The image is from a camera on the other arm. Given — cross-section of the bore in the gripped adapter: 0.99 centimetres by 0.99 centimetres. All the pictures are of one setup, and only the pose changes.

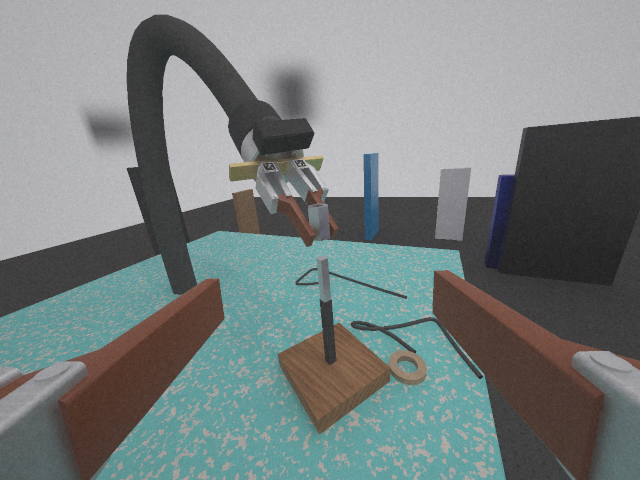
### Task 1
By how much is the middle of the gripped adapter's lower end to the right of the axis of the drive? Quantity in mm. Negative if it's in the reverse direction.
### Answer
0.0
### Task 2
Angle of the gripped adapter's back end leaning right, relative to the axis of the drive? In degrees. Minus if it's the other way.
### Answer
0
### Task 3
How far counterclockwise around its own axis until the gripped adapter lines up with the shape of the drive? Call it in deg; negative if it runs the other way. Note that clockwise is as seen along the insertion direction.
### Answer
0
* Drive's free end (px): (322, 258)
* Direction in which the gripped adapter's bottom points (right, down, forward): [0.08, 0.94, 0.33]

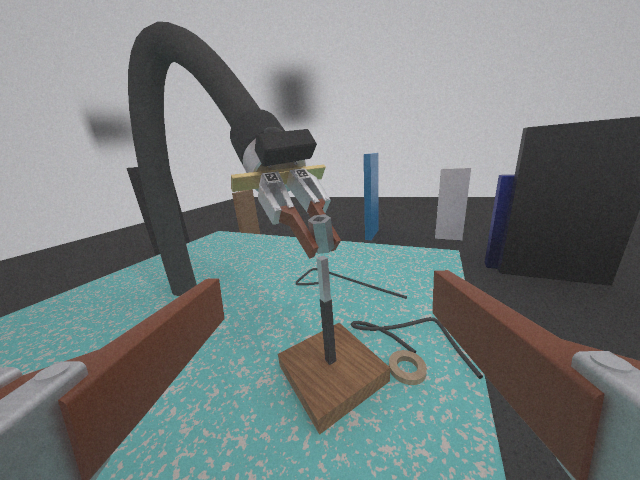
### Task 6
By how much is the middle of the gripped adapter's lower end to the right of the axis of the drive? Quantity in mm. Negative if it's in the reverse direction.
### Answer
2.5
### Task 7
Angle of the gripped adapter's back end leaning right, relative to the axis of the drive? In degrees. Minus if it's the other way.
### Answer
-4
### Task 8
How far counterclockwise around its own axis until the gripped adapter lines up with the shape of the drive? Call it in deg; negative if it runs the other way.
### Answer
-25
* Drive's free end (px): (322, 258)
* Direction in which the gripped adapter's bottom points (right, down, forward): [0.14, 0.87, 0.48]

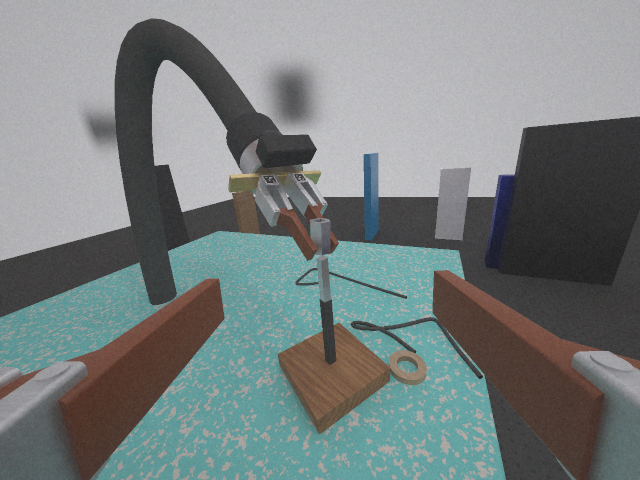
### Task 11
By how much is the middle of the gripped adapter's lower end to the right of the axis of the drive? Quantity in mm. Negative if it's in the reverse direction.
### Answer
-1.0
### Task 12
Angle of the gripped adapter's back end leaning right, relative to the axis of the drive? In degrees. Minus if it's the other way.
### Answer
3
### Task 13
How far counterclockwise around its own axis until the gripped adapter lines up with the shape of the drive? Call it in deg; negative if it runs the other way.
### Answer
-5
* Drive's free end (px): (322, 258)
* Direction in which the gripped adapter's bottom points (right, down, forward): [0.03, 0.95, 0.30]

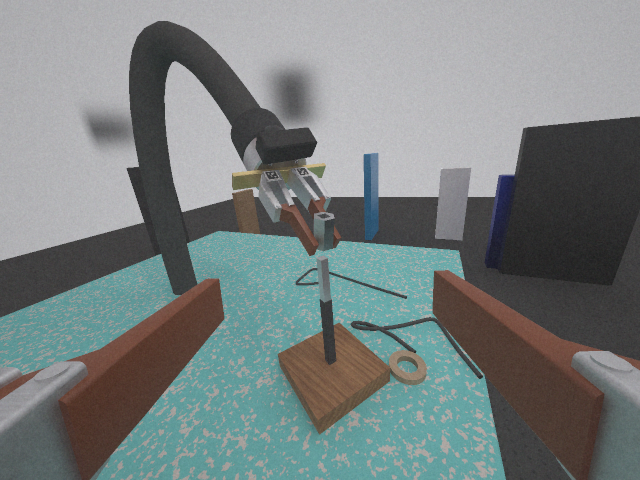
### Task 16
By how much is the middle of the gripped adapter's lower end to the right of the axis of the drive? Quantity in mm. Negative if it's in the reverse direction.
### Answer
2.0
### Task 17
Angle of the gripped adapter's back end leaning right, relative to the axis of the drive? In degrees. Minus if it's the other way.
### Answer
6
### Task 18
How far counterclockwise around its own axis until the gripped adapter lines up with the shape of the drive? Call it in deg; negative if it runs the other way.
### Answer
0
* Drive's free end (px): (322, 258)
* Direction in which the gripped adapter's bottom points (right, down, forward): [-0.02, 0.89, 0.46]

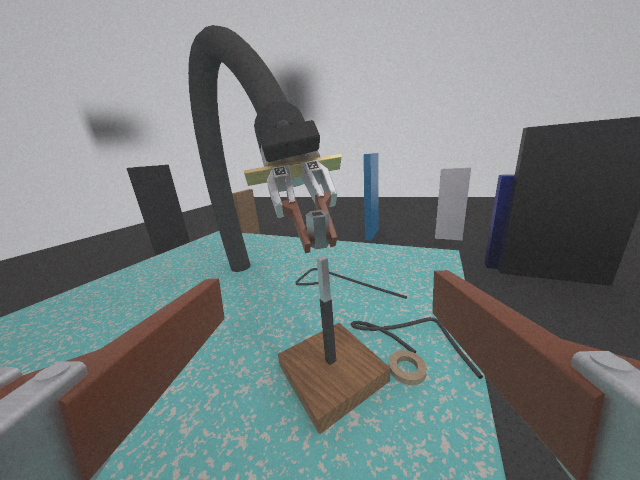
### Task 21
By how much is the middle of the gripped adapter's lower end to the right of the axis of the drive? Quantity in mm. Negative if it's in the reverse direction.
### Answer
-1.7
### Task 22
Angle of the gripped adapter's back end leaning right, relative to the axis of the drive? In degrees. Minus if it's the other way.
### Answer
1
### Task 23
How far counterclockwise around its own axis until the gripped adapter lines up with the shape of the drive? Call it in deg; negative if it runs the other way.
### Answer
22
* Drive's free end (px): (322, 258)
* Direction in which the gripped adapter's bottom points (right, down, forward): [0.06, 0.90, 0.43]
